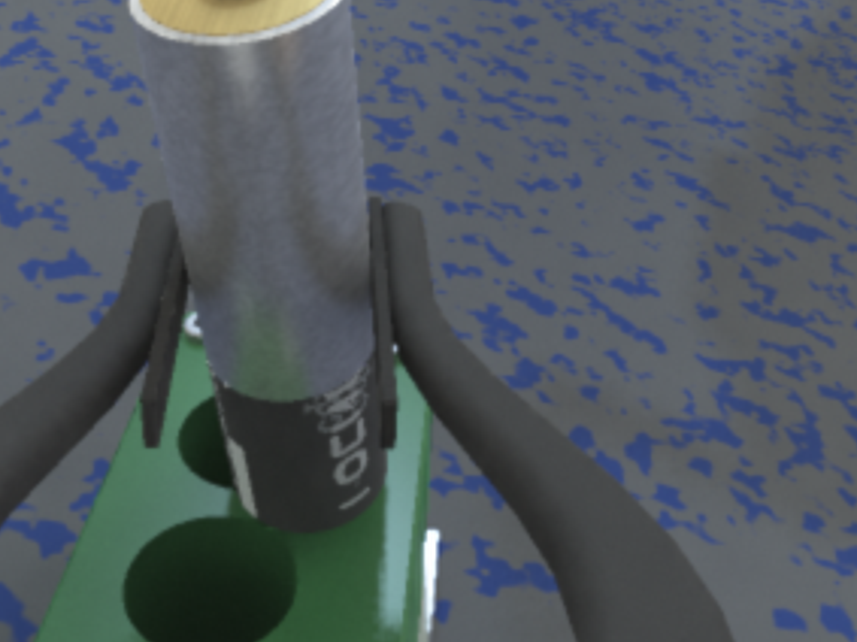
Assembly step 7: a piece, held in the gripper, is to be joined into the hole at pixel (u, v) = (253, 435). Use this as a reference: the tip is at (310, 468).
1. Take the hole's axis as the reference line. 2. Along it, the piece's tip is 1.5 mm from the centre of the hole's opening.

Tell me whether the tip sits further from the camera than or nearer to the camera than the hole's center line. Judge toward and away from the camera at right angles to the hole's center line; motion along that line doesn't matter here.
nearer
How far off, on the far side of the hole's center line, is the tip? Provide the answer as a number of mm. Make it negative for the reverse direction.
-7.7
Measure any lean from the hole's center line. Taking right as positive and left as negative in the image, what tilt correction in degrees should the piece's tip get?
-5°
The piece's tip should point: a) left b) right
a
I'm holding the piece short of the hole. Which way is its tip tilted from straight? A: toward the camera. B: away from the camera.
B
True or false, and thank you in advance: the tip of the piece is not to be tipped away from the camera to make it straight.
True
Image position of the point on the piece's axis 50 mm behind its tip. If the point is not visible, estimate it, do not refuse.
(259, 127)
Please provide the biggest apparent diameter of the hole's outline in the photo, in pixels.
151 px
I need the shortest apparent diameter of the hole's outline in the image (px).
104 px
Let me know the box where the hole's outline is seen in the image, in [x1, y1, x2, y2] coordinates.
[178, 385, 328, 490]
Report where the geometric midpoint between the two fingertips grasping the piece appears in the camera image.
(283, 215)
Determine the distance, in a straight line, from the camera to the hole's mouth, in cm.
14.7 cm
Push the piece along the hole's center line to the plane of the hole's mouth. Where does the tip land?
(310, 477)
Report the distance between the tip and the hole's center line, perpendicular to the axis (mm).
10.3 mm
